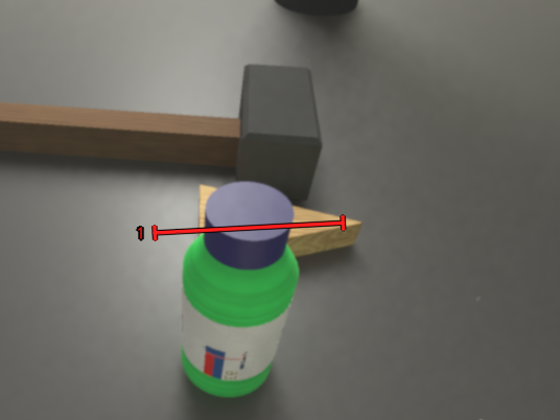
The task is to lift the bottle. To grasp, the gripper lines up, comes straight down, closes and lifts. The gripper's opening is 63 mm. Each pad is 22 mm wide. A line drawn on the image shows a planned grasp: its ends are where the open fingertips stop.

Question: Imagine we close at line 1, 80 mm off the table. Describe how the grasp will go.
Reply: It's held firmly, and lifts cleanly.
